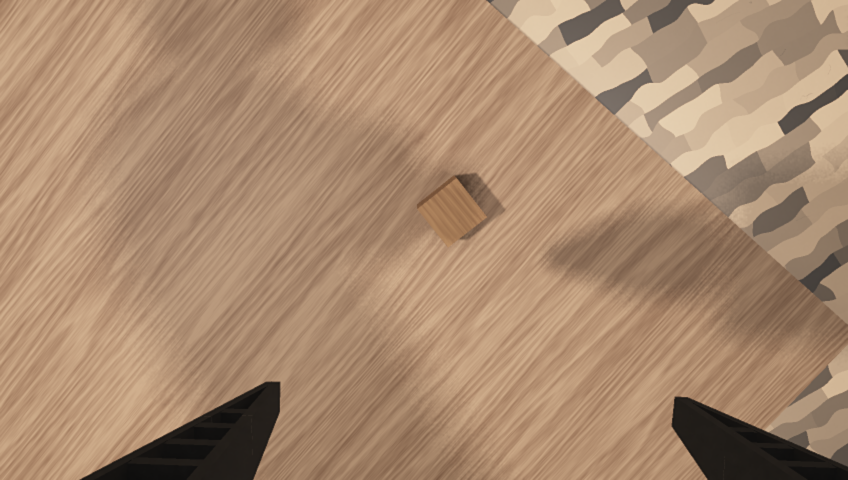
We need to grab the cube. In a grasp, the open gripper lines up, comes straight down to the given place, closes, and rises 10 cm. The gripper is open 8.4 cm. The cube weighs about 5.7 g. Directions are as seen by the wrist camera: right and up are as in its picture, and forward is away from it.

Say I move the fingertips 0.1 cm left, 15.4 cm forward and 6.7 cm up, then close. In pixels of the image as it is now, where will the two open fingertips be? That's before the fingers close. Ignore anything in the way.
(353, 163) and (542, 171)

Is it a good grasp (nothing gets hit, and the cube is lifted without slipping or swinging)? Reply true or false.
false

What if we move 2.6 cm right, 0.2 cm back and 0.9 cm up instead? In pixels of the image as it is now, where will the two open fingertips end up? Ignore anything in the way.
(400, 357) and (796, 372)

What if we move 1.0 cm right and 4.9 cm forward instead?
(353, 356) and (646, 367)

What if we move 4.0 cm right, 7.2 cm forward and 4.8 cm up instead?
(452, 194) and (713, 205)
